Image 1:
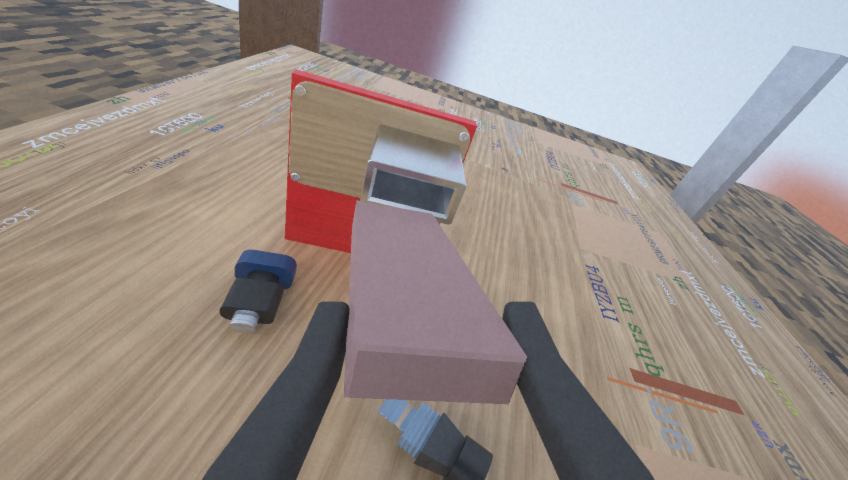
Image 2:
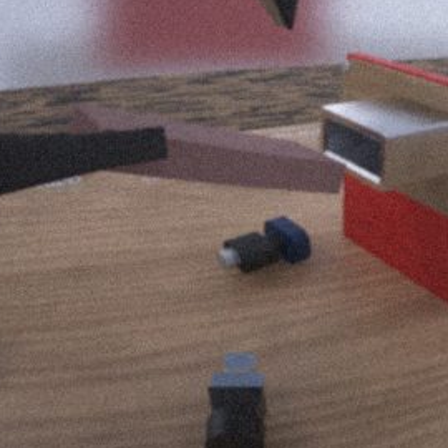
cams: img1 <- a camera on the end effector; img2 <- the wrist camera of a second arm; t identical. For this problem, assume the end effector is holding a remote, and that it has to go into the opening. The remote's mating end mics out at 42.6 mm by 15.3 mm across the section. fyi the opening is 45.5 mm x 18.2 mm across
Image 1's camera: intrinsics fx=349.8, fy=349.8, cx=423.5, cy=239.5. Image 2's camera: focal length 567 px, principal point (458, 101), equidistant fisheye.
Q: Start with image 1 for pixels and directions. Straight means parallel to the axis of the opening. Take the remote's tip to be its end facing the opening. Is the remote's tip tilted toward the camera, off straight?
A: No.
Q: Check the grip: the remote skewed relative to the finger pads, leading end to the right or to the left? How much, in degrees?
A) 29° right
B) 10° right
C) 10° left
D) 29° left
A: C
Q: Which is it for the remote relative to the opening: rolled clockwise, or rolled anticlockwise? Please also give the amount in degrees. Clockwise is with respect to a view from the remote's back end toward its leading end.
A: 1° anticlockwise
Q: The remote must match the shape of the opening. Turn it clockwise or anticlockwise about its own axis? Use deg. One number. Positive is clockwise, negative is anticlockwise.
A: 1
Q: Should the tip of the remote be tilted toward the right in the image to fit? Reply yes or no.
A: yes
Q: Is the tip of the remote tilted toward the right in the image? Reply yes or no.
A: no
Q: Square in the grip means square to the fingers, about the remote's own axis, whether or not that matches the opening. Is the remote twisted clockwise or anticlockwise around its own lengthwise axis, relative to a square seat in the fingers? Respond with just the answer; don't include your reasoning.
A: Clockwise
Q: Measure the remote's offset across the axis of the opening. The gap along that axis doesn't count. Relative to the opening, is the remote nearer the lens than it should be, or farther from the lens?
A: Farther
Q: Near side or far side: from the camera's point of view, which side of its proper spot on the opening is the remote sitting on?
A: Far side
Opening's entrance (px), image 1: (412, 194)
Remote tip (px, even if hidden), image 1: (392, 219)
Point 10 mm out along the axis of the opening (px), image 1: (411, 204)
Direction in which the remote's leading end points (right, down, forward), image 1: [-0.17, -0.36, 0.92]
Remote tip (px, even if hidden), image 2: (317, 166)
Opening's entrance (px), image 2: (349, 147)
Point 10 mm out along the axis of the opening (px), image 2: (333, 151)
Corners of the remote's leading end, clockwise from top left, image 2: (296, 143), (346, 166), (339, 191), (290, 167)
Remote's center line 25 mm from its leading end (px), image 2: (278, 162)
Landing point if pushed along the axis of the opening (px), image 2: (340, 161)
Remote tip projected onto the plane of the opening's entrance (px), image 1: (394, 205)
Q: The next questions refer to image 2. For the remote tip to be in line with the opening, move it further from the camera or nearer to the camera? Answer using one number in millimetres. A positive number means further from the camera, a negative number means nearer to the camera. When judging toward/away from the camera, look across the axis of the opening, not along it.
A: -12
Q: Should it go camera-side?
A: Yes.
